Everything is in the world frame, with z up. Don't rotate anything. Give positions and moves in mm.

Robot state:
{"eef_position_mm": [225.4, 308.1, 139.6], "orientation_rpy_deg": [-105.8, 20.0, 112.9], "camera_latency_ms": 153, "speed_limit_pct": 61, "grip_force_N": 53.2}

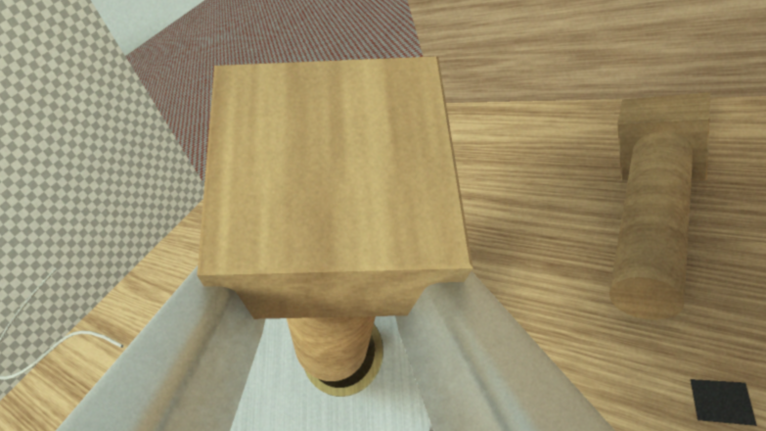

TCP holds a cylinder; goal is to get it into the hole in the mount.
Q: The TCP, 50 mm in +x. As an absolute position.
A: [275.4, 308.1, 139.6]
